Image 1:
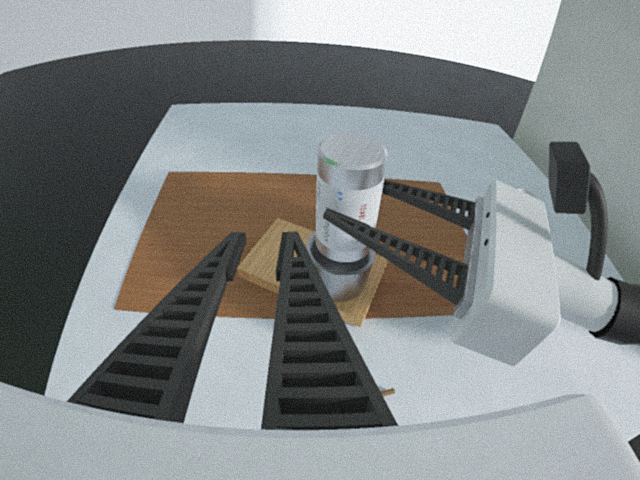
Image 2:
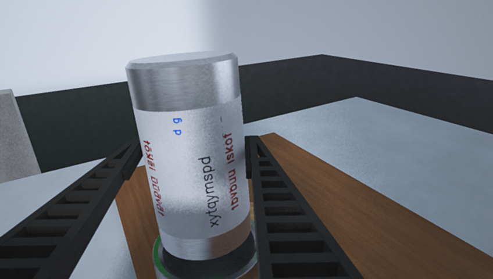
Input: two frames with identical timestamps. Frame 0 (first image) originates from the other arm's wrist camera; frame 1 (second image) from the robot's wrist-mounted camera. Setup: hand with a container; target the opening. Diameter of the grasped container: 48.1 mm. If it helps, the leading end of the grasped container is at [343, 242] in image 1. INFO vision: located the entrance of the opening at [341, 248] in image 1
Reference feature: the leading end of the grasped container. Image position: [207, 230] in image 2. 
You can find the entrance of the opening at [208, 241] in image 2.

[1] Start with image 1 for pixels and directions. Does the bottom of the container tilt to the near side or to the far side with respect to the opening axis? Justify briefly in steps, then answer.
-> Bottom at [343, 242]
50 mm back along its center line: [348, 196]
If it were straight, that would be at [353, 195]
The difference has a component of 1.1 px to the near side
At about 0.79 px/mm, that's 1.1 / 0.79 = 1.4 mm
Its back end leans asin(1.4 / 50) = 2° that way, so its bottom points to the far side
=> far side

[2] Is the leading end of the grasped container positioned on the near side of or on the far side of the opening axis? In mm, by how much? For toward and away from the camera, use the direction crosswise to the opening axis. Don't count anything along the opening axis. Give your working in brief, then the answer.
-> Image 1: bottom at [343, 242], opening at [341, 248]
Image 2: bottom at [207, 230], opening at [208, 241]
Let g be the gap along the axis, d the offset away from image 1's camera, and s the offset to the right in image 1
s ≈ 1.2 mm
In image 1 it looks 5.5 mm out along the axis: 0.7 g + 0.71 d = 5.5
In image 2 it looks -0.3 mm across the axis (right is positive): 1.0 d + 0.08 s = -0.3
Solving: g = 8.3 mm, d = -0.4 mm
=> 0.4 mm to the near side

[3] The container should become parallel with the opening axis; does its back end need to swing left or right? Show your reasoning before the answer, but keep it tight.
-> Bottom at [343, 242]
50 mm back along its center line: [348, 196]
If it were straight, that would be at [353, 195]
The difference has a component of 4.6 px left
At about 1.33 px/mm, that's 4.6 / 1.33 = 3.5 mm
Its back end leans asin(3.5 / 50) = 4° that way, so its bottom points right
=> right

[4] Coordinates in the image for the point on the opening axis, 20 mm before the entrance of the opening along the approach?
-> [344, 231]

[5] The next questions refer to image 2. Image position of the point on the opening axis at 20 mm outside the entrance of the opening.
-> [205, 211]

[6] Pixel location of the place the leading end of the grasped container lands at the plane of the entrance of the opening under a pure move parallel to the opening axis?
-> [208, 242]

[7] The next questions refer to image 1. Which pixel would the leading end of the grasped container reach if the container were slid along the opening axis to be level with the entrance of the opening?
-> [342, 249]

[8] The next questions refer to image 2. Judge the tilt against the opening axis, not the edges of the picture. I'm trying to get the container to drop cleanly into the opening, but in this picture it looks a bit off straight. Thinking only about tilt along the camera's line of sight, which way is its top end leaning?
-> Away from the camera

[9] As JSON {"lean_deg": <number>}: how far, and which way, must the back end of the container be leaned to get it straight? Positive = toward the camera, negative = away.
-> {"lean_deg": 4}
